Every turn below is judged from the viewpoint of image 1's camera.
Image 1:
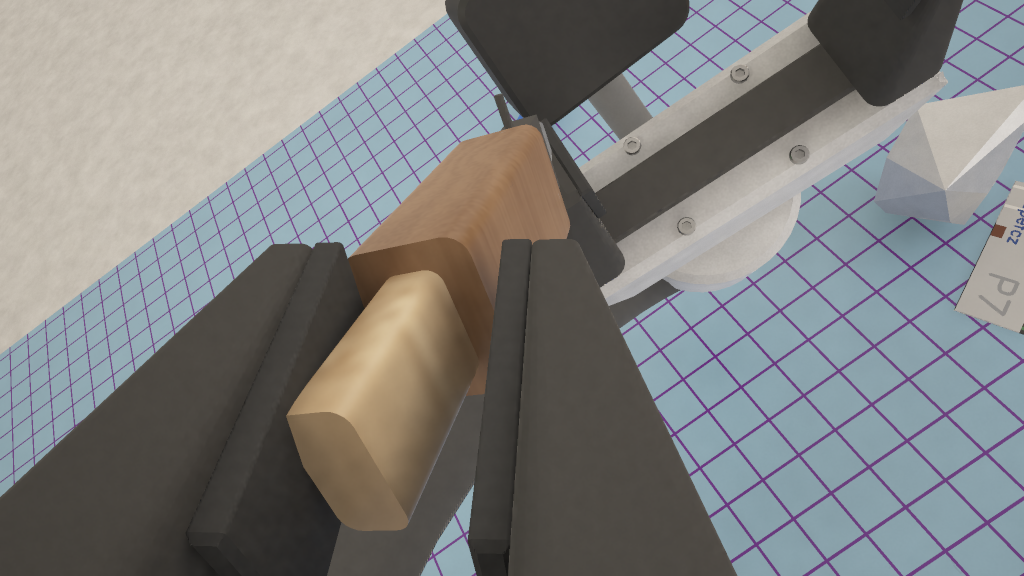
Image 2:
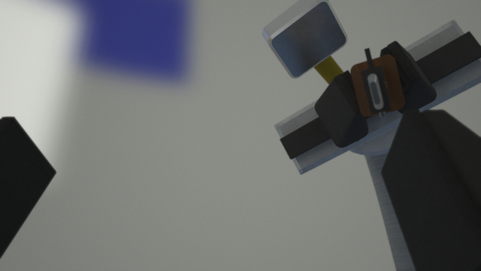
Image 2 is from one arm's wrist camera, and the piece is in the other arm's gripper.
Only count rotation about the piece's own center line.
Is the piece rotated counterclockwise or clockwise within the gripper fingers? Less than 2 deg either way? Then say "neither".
counterclockwise

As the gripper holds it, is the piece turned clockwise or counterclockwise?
counterclockwise
